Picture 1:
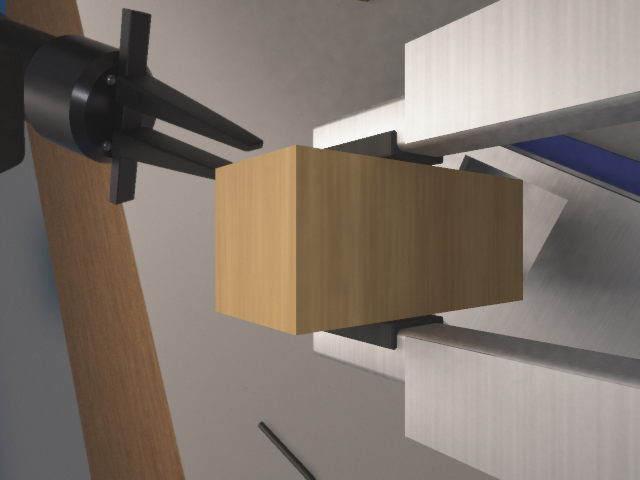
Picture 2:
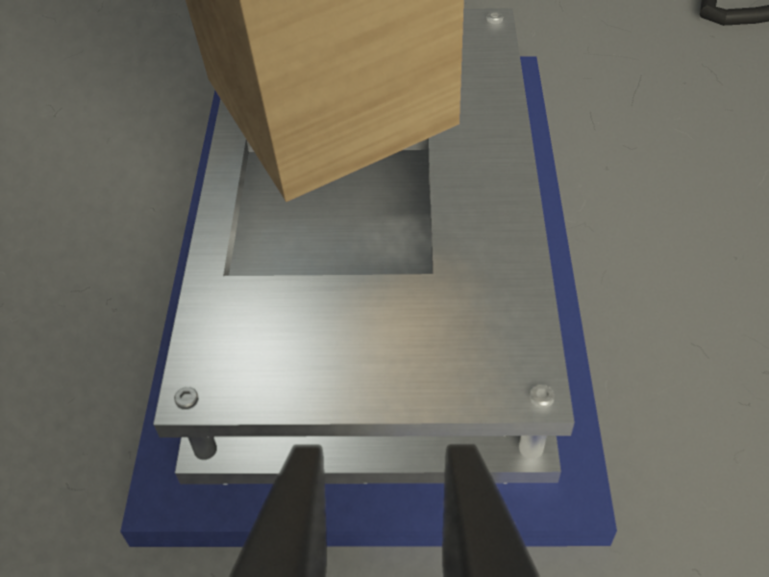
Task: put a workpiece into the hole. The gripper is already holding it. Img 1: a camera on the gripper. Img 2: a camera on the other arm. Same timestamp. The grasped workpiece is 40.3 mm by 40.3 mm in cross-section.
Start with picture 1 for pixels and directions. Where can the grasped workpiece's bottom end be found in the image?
[470, 239]

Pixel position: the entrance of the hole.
[487, 226]

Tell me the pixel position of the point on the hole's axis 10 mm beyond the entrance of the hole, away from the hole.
[475, 227]

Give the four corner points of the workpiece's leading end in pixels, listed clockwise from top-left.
[427, 190], [522, 179], [522, 300], [427, 289]

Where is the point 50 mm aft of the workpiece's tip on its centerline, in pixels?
[372, 239]

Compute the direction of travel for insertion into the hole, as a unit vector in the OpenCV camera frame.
[0.73, -0.08, 0.68]

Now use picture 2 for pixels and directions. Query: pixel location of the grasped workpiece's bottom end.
[330, 101]

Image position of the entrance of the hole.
[332, 200]

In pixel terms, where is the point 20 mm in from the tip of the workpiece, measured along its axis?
[320, 27]

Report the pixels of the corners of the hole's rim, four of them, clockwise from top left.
[246, 137], [428, 135], [433, 274], [222, 276]

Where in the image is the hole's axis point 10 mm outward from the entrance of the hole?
[329, 168]

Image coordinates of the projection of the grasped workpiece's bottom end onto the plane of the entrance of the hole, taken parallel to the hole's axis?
[337, 182]

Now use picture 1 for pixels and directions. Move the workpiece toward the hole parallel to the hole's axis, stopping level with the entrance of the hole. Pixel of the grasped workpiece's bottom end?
[499, 235]

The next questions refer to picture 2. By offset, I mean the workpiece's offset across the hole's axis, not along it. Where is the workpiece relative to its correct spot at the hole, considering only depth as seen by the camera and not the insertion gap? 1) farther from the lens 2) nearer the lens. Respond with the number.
1

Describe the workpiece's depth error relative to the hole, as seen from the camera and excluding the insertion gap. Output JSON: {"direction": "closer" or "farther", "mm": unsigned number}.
{"direction": "farther", "mm": 6.1}

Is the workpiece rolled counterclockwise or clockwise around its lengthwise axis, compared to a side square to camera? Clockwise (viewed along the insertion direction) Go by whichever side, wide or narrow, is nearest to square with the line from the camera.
Counterclockwise

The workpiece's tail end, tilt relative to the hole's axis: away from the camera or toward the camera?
Toward

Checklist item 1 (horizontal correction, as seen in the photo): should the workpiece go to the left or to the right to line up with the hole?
Left

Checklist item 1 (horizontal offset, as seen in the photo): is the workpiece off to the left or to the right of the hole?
Right

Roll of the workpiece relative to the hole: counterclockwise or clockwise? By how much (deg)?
Counterclockwise, 29.2°

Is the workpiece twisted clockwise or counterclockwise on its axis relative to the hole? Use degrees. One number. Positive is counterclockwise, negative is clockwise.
+29.2
